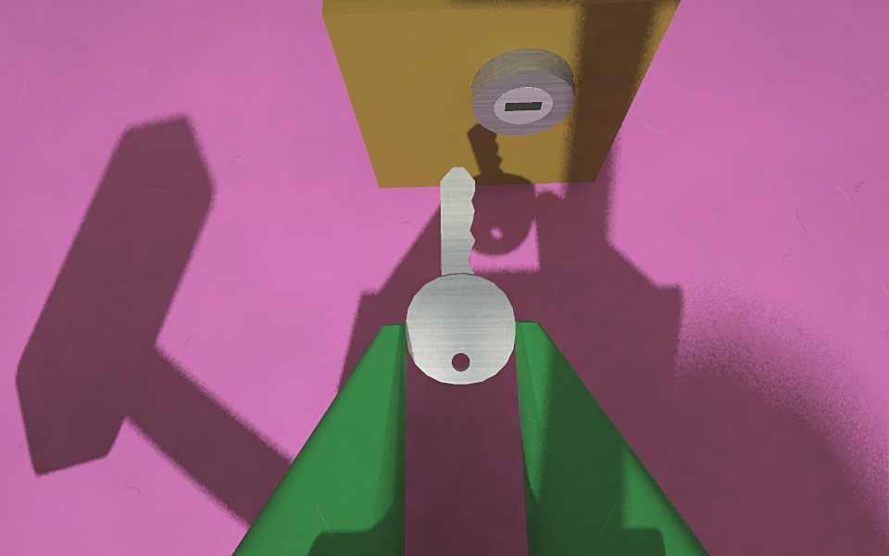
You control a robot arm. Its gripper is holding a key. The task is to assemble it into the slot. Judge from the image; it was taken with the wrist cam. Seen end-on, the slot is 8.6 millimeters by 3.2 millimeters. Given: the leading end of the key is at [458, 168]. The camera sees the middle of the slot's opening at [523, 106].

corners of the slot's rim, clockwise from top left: [505, 102], [542, 101], [540, 110], [504, 111]
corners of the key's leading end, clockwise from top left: [452, 167], [463, 167], [463, 169], [452, 169]
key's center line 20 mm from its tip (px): [459, 259]
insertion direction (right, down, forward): [-0.01, -0.95, 0.32]
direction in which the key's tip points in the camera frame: [-0.01, -1.00, 0.00]
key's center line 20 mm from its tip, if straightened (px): [460, 253]
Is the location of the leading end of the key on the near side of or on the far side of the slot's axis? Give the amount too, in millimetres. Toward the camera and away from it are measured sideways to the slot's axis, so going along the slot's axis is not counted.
5.7 mm to the near side
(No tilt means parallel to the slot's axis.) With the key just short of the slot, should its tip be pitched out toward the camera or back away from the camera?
Back away from the camera
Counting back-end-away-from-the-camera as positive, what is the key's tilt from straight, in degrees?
18.3 degrees
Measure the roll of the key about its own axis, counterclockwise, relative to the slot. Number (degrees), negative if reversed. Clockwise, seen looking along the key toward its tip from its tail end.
-0.3
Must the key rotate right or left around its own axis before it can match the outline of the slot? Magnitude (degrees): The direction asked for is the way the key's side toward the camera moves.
0.3 degrees left
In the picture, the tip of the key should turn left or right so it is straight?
left
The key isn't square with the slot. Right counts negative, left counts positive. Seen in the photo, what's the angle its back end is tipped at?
2.0°
